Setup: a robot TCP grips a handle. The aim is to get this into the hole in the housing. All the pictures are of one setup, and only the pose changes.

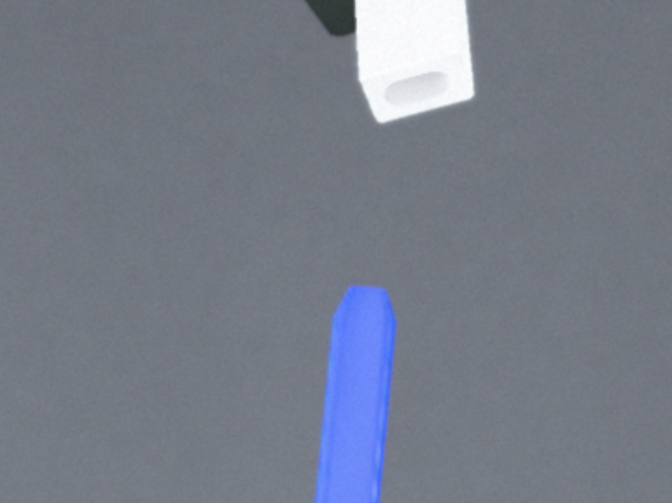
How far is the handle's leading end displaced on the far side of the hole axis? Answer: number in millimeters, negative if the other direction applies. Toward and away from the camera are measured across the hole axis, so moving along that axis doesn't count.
2

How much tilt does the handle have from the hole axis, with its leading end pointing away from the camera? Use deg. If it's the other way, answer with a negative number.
-16

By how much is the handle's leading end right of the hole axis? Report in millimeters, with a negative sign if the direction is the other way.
-8

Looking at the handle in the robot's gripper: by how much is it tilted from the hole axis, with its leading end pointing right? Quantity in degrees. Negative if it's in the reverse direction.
9

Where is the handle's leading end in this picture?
(367, 290)

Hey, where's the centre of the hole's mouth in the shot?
(417, 89)

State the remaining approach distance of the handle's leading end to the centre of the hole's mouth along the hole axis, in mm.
30 mm

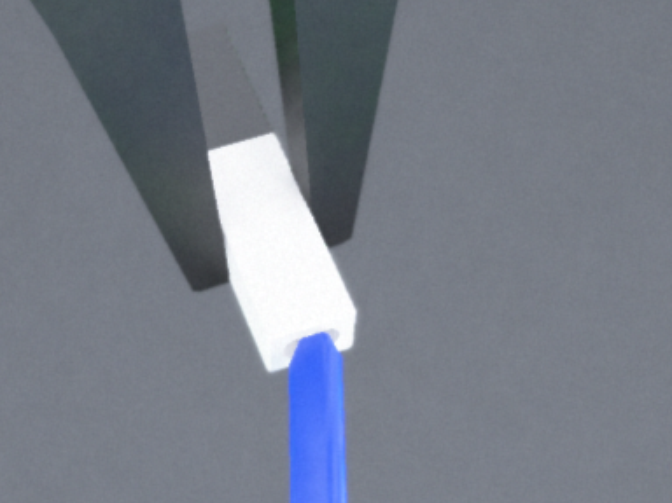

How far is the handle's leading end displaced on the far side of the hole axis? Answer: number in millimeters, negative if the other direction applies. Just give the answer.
-2

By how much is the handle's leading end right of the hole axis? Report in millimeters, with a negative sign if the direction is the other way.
1

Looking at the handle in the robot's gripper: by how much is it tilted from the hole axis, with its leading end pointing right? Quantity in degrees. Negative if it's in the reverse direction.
19

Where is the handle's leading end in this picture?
(314, 338)

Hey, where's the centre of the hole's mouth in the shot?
(311, 343)

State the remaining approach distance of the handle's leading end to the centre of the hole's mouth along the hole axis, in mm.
1 mm
